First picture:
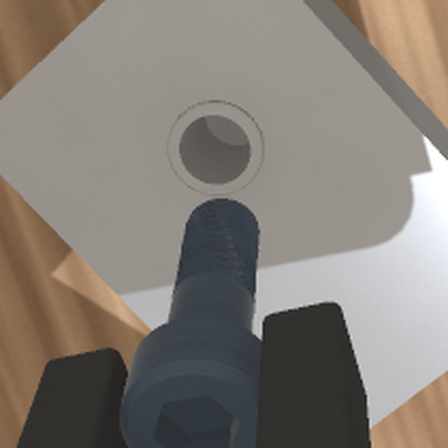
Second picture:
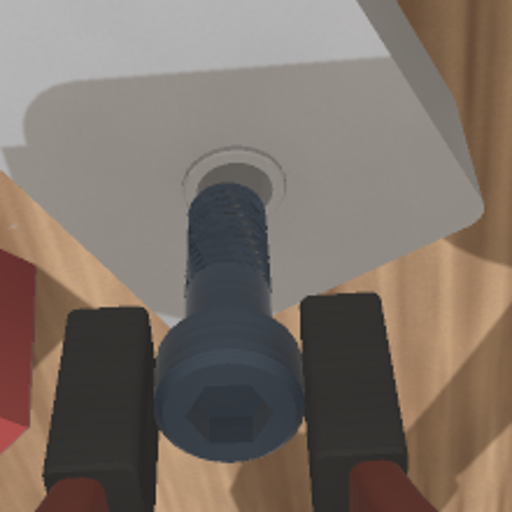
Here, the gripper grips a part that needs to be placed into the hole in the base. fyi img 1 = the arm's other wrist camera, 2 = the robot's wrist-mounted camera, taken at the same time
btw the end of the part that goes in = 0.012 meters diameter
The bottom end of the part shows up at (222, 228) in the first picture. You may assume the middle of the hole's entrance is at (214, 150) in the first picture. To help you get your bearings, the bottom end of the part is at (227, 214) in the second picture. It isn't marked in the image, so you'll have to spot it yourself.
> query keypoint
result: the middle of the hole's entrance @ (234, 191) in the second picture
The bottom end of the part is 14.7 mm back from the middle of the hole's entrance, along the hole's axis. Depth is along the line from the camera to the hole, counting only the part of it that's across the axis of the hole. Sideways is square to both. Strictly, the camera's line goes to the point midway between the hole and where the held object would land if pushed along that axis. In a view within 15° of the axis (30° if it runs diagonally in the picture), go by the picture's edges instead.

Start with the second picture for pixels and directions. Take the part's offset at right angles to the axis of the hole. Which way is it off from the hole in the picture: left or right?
Left
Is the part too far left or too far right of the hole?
left
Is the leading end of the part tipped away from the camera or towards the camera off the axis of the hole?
away
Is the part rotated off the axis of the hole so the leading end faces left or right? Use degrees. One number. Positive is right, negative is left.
2
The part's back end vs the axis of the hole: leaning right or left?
left
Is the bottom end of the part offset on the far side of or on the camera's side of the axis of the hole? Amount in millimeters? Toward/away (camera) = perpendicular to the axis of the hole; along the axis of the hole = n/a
camera's side, 9 mm
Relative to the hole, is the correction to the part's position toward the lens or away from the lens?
Away from the lens
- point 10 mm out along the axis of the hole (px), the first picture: (204, 167)
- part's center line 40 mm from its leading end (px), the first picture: (199, 402)
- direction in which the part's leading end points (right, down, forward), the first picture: [0.00, -0.40, 0.92]
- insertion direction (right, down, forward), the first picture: [0.09, -0.22, 0.97]
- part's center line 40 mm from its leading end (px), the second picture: (229, 390)
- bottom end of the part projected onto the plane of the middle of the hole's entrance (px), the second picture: (221, 149)
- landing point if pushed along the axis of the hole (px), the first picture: (236, 198)
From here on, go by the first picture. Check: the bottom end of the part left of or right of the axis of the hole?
right
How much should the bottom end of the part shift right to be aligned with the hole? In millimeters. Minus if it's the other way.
-7
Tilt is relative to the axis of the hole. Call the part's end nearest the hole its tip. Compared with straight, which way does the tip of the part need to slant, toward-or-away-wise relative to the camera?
Away from the camera
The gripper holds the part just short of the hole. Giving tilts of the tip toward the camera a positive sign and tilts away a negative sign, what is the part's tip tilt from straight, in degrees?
+7°
